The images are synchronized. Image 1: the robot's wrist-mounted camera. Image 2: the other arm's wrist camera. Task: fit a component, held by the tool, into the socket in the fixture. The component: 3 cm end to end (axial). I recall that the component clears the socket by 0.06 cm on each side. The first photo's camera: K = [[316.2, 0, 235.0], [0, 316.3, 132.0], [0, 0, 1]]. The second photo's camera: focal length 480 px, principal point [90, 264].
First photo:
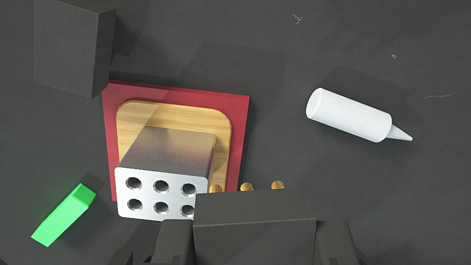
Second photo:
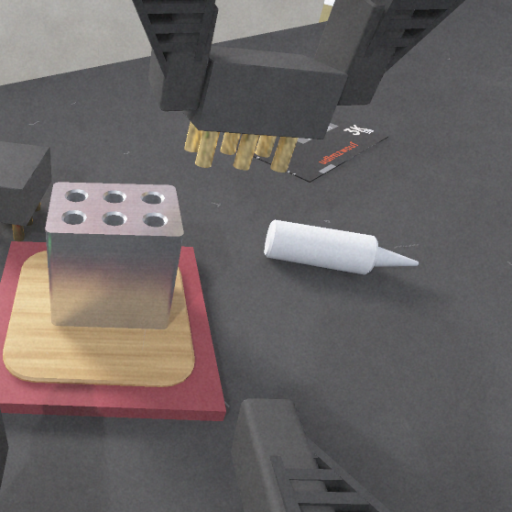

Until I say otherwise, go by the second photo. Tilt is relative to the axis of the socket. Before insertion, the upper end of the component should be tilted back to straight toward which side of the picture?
Left

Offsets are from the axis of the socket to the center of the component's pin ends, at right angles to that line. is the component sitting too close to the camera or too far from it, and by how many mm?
too far from the camera, 18.7 mm

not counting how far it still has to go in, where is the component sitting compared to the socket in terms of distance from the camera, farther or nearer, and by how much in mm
farther, 18.7 mm

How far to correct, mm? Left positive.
34.2 mm

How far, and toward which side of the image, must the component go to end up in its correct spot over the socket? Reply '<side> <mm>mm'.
left 34.2mm

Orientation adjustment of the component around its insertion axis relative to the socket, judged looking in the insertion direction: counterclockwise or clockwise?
clockwise

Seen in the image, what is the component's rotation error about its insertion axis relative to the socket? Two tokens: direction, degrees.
anticlockwise 8

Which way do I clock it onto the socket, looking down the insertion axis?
Clockwise

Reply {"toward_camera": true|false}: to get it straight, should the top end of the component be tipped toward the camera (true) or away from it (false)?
{"toward_camera": true}
